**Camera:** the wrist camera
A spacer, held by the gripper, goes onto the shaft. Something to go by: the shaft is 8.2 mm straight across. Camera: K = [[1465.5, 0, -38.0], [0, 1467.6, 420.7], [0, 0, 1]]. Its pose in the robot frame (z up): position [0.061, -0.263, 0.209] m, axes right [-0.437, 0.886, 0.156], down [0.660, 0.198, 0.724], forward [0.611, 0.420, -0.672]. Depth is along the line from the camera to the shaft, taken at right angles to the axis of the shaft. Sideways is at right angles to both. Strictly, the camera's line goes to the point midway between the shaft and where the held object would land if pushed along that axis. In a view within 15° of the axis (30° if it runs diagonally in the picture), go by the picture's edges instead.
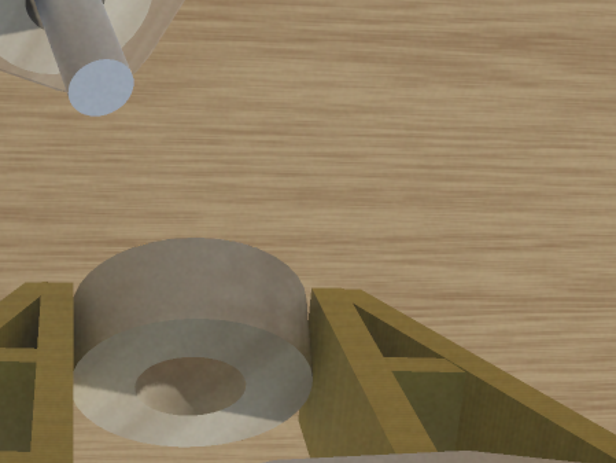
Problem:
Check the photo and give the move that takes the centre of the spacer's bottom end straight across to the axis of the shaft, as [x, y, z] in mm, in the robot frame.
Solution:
[0.8, 0.5, 0.0]
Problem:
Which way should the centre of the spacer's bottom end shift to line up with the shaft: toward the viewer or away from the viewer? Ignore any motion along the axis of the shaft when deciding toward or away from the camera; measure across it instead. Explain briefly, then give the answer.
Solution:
Leading end at (187, 307), shaft at (101, 88)
Gap along the axis ≈ 41.0 mm
Pushed straight on, it lands at (100, 81)
Its miss has a component of 6.0 px toward the viewer
Scale that way ≈ 6.62 px/mm
Offset = 6.0 / 6.62 = 0.9 mm
So: Away
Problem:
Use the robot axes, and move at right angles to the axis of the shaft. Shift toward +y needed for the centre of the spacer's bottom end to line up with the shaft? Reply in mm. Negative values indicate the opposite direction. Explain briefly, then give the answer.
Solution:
Move to the right ≈ -0.3 mm, along [-0.74, 0.67, 0.00]
Move away from the viewer ≈ 0.9 mm, along [0.67, 0.74, 0.00]
y: -0.3 × 0.67 + 0.9 × 0.74 = 0.5 mm
So: 0.5
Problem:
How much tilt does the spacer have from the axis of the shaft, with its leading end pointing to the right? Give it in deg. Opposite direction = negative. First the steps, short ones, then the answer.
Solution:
Leading end at (187, 307)
10 mm back along its center line: (190, 389)
If it were straight, that would be at (214, 375)
The difference has a component of 27.4 px to the left
At about 10.18 px/mm, that's 27.4 / 10.18 = 2.7 mm
Its tail end leans asin(2.7 / 10) = 16° that way, so its leading end points to the right
So: 16
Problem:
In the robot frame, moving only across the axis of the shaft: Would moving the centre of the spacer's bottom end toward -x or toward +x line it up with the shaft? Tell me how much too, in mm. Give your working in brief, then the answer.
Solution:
Move to the right ≈ -0.3 mm, along [-0.74, 0.67, 0.00]
Move away from the viewer ≈ 0.9 mm, along [0.67, 0.74, 0.00]
x: -0.3 × -0.74 + 0.9 × 0.67 = 0.8 mm
So: 0.8 mm +x
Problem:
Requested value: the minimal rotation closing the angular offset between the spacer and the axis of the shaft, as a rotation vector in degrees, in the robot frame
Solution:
[-5, -16, 0]
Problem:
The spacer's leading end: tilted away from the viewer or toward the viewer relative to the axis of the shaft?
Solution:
Toward
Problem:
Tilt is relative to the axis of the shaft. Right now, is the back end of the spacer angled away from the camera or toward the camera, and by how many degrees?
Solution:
Away from the camera, 7 degrees
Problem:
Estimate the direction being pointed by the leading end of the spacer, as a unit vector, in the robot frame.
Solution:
[-0.28, 0.09, -0.96]
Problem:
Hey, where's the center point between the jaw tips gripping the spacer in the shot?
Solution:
(187, 352)
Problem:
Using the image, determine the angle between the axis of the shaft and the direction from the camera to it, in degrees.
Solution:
37
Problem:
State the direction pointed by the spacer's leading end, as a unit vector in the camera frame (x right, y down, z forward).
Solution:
[0.06, -0.86, 0.51]
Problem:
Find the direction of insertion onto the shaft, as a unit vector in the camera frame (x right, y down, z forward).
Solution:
[-0.16, -0.72, 0.67]
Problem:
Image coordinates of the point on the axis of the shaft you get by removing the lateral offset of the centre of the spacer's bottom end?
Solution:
(187, 313)
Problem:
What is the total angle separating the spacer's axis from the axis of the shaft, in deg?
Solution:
17
